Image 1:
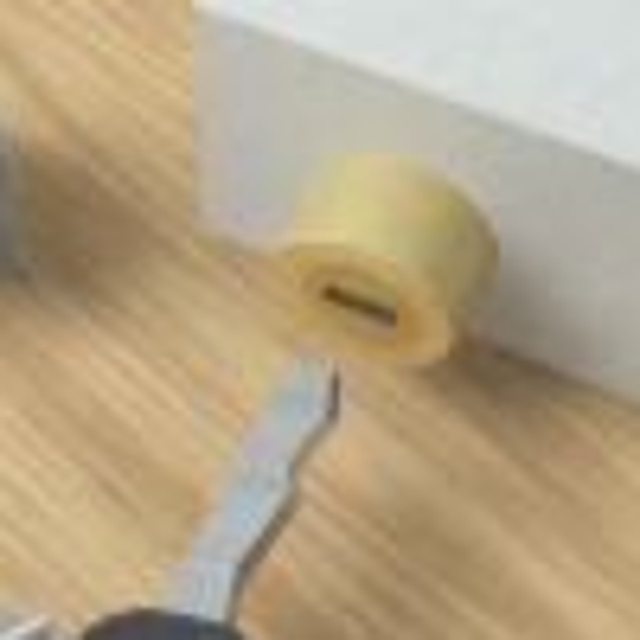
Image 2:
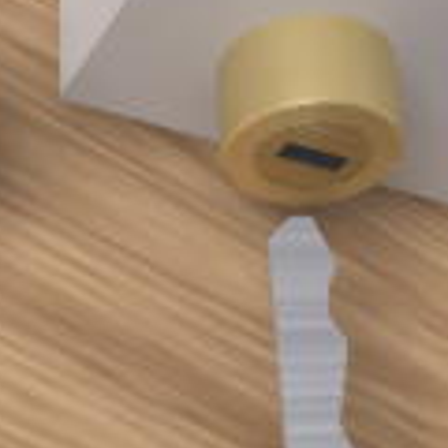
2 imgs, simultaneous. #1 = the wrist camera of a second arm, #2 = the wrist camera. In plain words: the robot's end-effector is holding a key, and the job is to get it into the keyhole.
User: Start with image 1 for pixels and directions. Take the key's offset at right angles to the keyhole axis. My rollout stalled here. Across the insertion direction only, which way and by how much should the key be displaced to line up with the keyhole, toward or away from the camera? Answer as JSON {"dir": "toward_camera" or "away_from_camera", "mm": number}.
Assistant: {"dir": "toward_camera", "mm": 3.1}
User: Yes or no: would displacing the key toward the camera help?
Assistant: Yes
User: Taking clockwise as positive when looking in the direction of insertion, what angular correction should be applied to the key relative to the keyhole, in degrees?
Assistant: 24°
